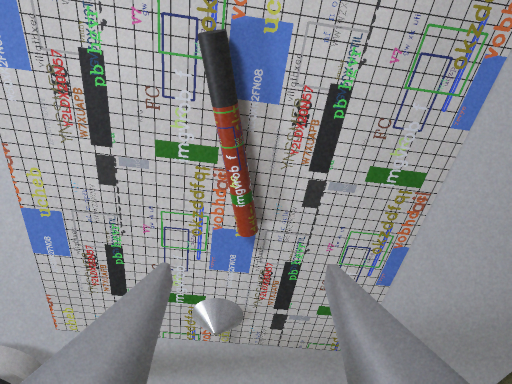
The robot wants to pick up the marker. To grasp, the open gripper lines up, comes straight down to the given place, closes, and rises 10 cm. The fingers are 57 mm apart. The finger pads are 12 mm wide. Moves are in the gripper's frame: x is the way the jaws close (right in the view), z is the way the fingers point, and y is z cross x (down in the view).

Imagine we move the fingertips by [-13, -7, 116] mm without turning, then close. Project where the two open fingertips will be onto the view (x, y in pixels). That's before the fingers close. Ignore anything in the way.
[186, 134] and [273, 135]

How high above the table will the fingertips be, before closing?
5 mm

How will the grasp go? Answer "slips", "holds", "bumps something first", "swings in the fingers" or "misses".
holds
